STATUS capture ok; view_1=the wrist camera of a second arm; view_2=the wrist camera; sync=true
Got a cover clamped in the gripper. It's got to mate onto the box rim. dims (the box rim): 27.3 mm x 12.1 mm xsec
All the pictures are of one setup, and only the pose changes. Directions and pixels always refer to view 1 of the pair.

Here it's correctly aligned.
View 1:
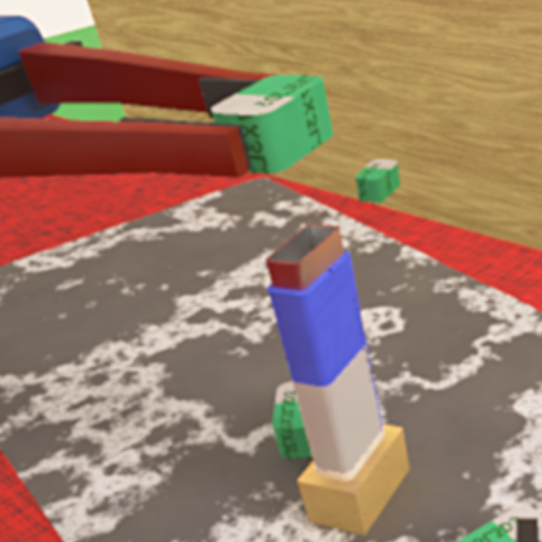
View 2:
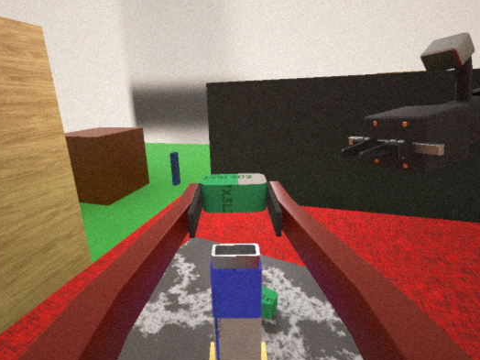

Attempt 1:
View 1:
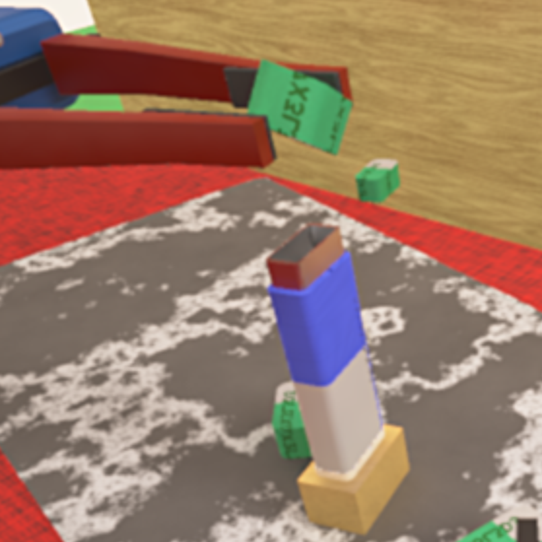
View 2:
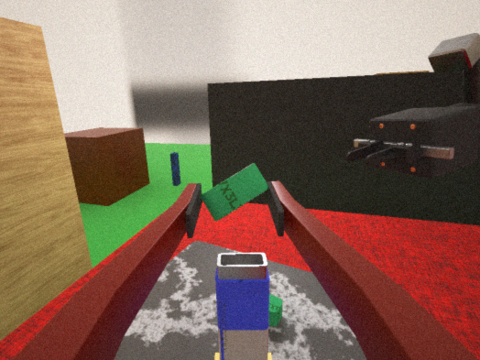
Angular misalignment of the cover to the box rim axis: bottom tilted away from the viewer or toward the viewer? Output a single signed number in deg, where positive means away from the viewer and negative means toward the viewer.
-17
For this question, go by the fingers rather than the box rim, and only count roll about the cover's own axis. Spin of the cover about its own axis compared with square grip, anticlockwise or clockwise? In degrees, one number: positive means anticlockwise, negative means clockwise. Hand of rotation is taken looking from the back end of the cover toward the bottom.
+7
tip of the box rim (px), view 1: (303, 242)

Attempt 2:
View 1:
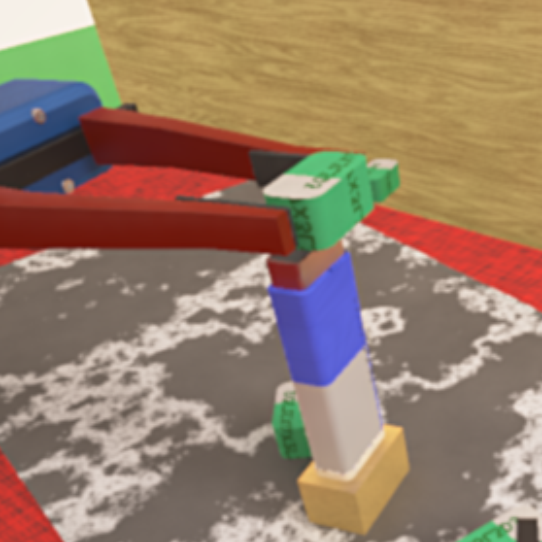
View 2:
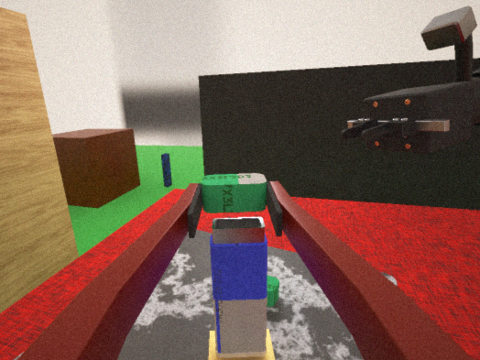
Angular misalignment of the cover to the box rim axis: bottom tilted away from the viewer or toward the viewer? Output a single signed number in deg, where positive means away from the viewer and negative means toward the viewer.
0
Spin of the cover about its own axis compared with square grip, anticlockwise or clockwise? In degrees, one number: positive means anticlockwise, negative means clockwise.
+2
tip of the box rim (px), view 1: (303, 242)

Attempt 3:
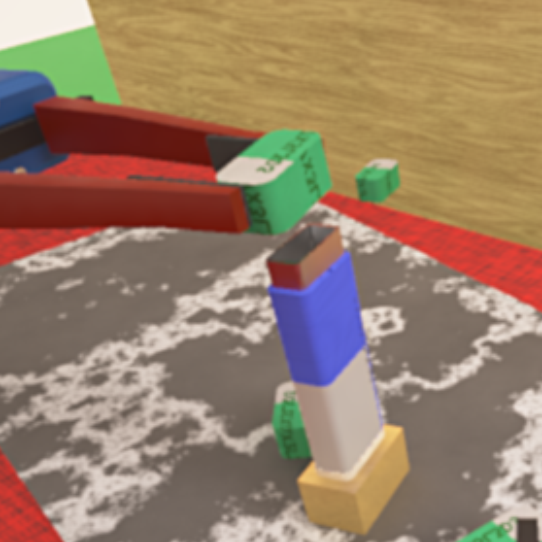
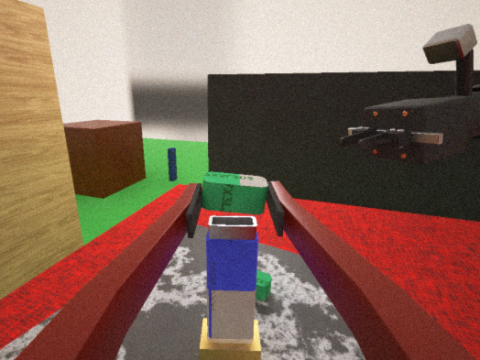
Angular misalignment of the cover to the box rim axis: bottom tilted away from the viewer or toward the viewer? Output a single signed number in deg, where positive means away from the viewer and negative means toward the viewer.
+4
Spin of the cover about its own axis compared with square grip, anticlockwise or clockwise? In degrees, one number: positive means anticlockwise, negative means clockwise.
0
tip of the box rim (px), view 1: (303, 242)

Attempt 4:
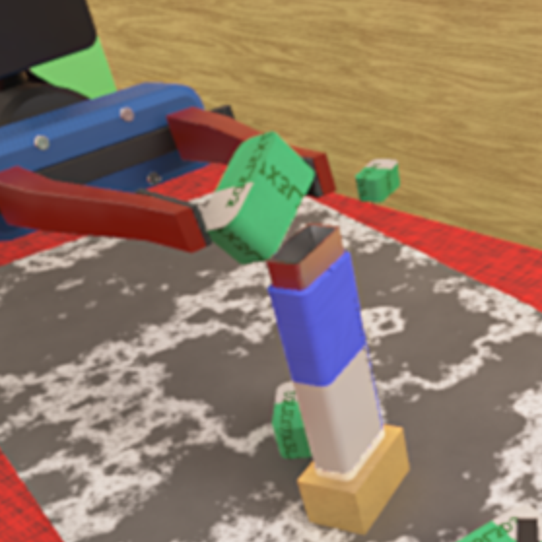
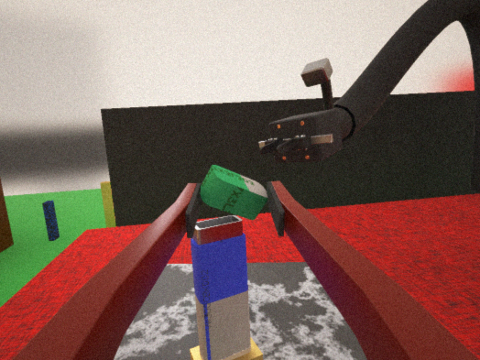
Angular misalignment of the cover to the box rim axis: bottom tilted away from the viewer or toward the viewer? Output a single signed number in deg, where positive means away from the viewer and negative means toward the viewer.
+8
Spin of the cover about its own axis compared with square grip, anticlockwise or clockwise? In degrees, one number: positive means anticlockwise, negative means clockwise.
+16
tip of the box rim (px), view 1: (303, 242)

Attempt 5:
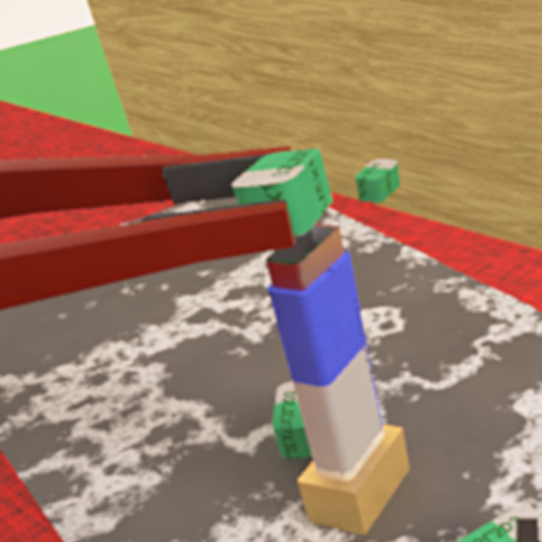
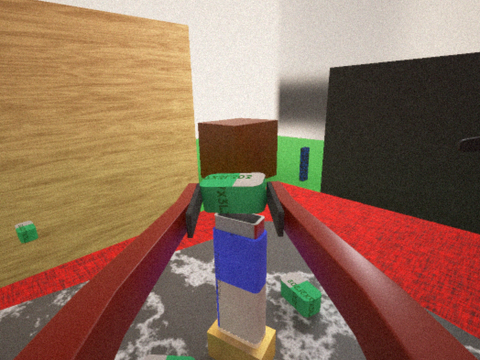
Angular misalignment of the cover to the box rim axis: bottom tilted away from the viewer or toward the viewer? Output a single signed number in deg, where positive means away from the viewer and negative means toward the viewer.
-6
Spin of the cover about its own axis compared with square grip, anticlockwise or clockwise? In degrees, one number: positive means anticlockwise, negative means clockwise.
-15
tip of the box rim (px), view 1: (303, 242)
